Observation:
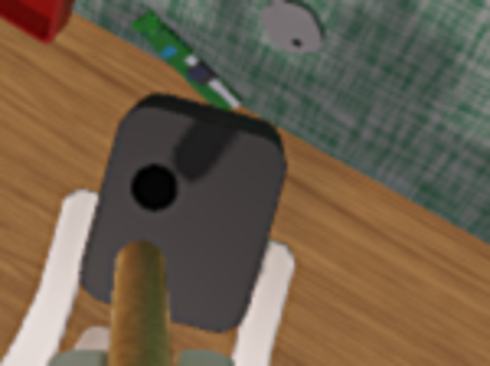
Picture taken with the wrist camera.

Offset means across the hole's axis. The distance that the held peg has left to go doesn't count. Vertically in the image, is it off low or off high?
Low

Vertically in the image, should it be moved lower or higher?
Higher

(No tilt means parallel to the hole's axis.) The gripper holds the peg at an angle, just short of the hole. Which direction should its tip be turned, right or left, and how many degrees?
Right, 5.8 degrees
